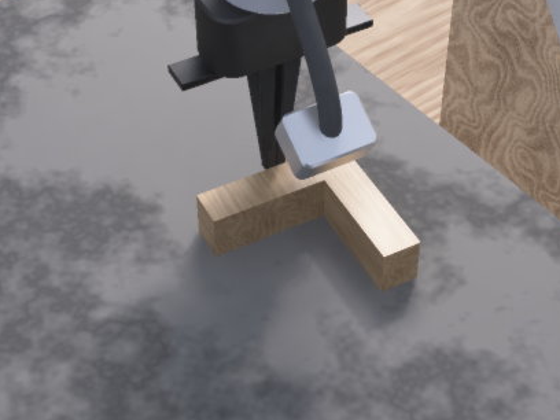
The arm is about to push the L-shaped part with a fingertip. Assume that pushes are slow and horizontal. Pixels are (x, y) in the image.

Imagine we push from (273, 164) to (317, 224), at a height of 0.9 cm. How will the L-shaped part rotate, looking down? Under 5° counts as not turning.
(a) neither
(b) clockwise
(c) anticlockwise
a
